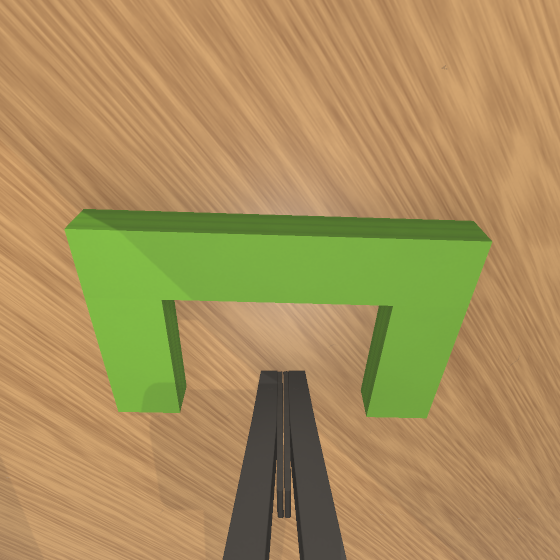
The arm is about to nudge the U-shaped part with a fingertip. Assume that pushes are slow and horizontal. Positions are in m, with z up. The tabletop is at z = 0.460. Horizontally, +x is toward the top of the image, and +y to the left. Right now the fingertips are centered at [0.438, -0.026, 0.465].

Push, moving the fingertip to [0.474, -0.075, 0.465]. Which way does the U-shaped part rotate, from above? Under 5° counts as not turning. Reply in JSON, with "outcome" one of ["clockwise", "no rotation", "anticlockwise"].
{"outcome": "anticlockwise"}

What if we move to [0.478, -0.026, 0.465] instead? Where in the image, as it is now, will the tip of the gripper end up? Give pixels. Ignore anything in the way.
[283, 292]

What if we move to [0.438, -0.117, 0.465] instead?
[537, 385]

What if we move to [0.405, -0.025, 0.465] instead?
[279, 440]

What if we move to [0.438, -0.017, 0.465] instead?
[257, 385]
